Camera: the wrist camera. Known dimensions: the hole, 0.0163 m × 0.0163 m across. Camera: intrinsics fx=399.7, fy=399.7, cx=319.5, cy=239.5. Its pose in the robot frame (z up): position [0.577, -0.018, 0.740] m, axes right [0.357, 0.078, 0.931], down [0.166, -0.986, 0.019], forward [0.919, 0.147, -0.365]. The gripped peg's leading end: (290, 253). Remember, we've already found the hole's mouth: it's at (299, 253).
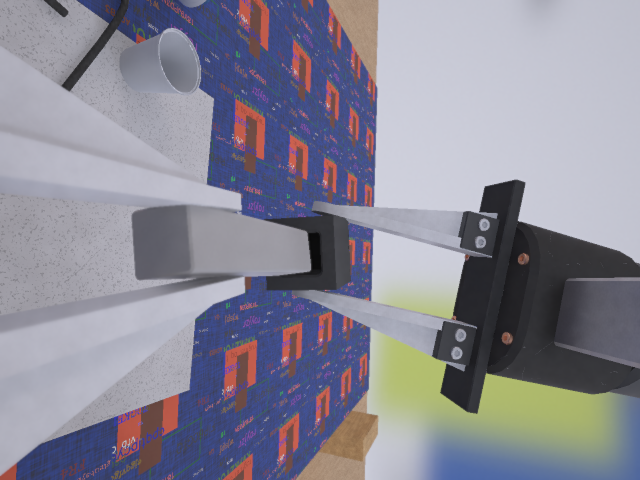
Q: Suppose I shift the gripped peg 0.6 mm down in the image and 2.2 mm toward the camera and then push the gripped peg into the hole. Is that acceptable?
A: No. Tilt the gripped peg's tail end 5° down in the image and 4° toward the camera, pivoting on its leading end. Roll it 6° clockwise, as seen from its tail end. Then make that move, and push it straight in.
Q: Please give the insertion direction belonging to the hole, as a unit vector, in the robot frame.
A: [0.98, 0.17, -0.12]
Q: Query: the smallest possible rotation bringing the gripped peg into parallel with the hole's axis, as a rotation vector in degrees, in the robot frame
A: [0, 4, 4]
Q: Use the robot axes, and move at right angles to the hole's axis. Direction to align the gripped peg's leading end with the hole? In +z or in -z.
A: +z
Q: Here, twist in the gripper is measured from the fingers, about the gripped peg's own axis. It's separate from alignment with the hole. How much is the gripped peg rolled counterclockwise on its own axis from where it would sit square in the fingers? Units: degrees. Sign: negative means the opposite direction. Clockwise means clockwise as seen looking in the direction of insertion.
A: +6
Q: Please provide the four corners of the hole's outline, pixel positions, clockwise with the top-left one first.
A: (277, 233), (319, 231), (321, 274), (279, 275)
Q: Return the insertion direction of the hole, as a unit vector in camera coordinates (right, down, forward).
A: [0.25, -0.01, 0.97]
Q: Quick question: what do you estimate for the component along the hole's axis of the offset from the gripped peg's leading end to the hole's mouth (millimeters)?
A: 3.2
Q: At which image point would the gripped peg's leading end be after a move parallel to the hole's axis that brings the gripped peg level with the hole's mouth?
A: (293, 252)
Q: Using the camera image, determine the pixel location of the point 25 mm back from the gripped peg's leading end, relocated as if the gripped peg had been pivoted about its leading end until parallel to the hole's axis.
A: (264, 256)
